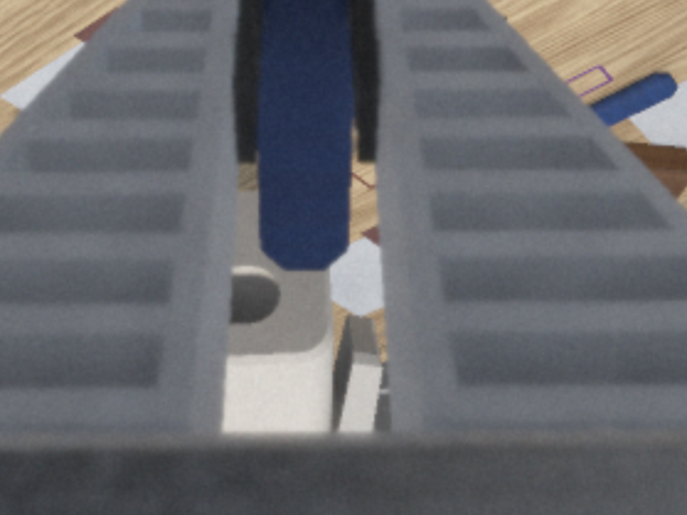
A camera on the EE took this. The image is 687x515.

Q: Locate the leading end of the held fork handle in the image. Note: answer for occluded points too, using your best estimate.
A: [304, 261]
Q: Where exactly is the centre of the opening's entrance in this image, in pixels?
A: [226, 295]
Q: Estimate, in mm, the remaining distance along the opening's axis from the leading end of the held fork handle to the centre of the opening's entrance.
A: 21.7 mm
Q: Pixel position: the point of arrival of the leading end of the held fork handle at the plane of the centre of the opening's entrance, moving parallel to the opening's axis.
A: [304, 342]
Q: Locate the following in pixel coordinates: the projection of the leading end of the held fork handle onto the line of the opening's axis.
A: [220, 214]
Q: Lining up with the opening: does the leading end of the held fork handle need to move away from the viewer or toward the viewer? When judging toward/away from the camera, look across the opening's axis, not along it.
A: away
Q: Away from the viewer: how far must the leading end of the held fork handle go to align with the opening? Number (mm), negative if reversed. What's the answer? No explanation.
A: 10.0
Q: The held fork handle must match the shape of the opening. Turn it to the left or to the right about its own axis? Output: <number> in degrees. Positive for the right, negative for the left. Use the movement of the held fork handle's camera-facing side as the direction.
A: 2
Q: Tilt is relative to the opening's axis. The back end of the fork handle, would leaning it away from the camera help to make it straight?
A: No
